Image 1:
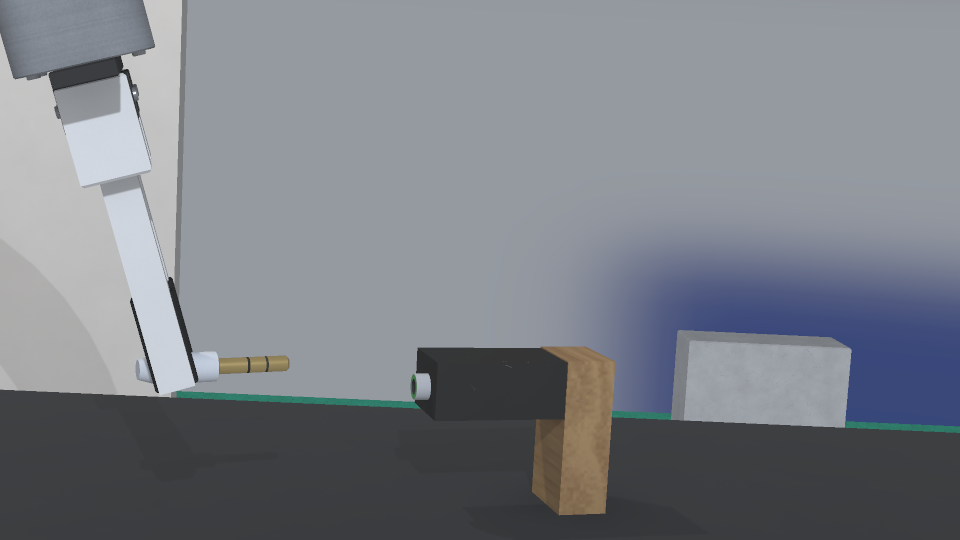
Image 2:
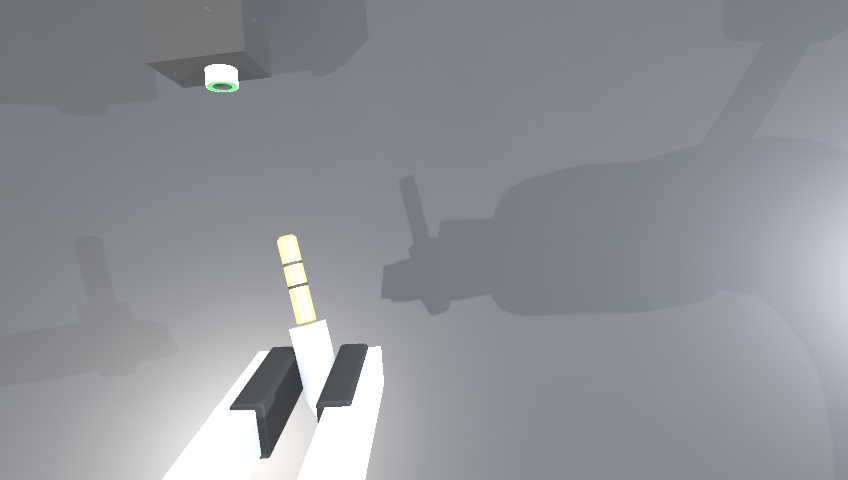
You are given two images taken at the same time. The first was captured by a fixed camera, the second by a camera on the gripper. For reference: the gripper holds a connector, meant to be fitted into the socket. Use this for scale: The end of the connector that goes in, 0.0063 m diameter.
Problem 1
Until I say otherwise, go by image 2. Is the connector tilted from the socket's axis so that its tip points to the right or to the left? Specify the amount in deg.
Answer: 9 degrees left
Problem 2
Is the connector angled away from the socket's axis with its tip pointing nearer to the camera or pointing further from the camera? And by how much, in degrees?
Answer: 3 degrees further
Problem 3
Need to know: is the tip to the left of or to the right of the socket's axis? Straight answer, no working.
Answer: Right
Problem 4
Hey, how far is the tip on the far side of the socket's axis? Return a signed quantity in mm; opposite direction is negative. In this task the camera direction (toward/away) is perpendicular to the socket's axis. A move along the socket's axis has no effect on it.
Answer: -23
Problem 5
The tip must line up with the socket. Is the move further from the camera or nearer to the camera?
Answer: Further
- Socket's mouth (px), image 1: [413, 386]
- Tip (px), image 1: [288, 363]
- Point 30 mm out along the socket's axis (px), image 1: [345, 387]
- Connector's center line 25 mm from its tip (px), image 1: [227, 365]
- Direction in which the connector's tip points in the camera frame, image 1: [0.90, -0.01, 0.44]
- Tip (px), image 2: [285, 236]
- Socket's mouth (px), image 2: [222, 86]
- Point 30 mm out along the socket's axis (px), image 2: [228, 166]
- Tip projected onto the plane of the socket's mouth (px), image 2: [272, 62]
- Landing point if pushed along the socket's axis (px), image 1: [429, 362]
